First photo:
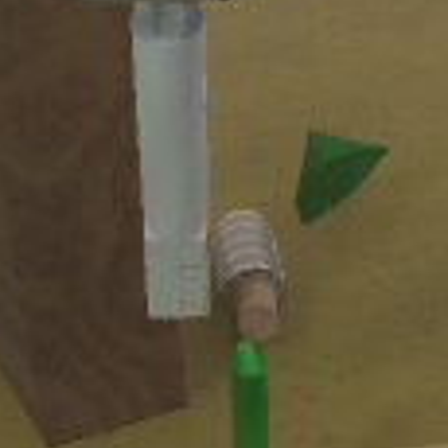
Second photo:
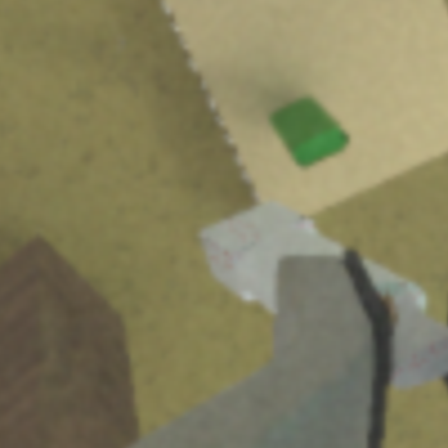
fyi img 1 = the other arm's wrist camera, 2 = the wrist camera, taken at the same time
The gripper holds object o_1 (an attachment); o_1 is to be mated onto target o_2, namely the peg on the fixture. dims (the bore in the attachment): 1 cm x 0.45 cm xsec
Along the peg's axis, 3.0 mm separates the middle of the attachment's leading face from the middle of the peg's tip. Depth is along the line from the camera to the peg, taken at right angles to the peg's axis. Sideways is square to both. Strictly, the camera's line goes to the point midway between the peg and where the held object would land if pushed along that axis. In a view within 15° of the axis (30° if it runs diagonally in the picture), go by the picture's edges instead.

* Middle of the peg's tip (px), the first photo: (247, 353)
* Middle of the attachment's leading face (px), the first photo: (180, 287)
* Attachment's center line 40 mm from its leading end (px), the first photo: (168, 27)
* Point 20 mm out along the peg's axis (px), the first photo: (243, 207)
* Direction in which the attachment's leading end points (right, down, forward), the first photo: [-0.07, 0.81, 0.59]
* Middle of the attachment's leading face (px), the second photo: (243, 237)
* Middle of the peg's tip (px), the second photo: (322, 149)
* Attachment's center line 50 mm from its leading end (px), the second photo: (413, 344)
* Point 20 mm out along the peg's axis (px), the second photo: (353, 189)
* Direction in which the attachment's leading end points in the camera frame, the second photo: [-0.31, -0.20, 0.93]
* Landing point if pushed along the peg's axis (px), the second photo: (240, 231)
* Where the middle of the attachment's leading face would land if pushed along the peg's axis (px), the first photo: (181, 307)
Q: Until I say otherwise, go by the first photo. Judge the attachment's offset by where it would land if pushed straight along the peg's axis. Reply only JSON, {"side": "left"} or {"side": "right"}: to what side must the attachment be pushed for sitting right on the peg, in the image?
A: {"side": "right"}
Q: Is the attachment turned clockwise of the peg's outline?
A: Yes.
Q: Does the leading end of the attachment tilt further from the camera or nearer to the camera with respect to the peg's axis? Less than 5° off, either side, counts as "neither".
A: Further
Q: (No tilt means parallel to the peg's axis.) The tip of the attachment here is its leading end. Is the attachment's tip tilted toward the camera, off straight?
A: No.
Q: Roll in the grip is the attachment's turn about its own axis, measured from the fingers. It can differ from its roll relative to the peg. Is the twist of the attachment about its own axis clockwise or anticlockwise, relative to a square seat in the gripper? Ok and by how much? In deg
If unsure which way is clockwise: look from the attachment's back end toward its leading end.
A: Anticlockwise, 19°
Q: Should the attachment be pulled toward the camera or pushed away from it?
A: pulled
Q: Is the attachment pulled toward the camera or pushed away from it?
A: pushed
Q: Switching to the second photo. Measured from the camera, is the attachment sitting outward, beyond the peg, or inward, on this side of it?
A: Outward
